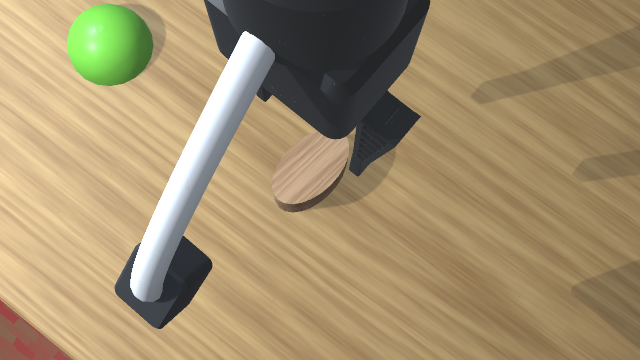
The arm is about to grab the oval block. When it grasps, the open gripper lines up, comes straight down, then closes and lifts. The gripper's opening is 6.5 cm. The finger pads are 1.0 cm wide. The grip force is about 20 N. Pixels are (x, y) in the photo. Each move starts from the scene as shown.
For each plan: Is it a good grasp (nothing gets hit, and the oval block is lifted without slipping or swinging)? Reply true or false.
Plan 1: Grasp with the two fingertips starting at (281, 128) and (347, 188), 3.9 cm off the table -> false
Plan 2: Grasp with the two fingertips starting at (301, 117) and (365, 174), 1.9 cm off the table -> true
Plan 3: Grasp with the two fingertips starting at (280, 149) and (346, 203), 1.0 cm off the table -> true
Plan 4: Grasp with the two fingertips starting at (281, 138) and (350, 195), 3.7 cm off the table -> false
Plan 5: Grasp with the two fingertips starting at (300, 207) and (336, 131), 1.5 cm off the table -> false
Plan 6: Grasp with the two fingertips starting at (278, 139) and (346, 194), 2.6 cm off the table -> true
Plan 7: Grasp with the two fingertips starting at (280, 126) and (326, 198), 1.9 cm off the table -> true
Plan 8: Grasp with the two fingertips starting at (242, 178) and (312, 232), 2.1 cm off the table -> false
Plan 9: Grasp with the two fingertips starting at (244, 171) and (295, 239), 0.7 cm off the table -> false
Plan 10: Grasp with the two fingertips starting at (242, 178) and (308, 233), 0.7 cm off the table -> false
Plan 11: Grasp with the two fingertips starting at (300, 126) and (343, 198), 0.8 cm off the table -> true
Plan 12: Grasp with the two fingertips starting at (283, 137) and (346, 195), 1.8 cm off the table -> true
